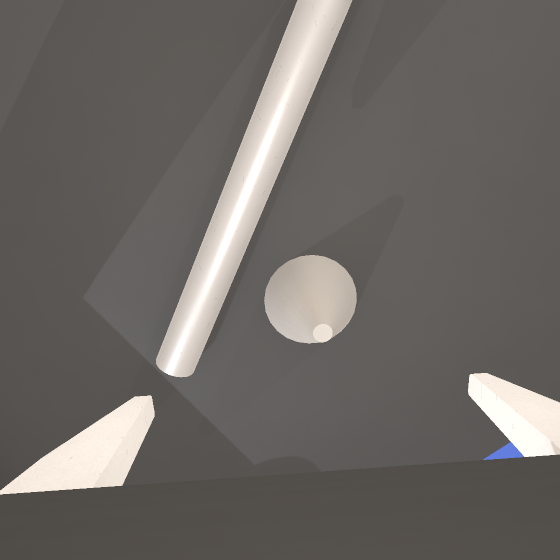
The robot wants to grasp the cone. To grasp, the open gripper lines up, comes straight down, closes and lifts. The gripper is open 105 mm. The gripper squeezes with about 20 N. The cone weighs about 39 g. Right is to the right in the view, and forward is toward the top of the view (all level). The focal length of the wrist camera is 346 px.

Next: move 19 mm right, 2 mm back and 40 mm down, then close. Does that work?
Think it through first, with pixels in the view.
Open fingertips: [225, 354] and [459, 338]
Their height above the table: 52 mm
Way in: clear.
Between the pads: nothing. They close 4 mm short of it.
Answer: No
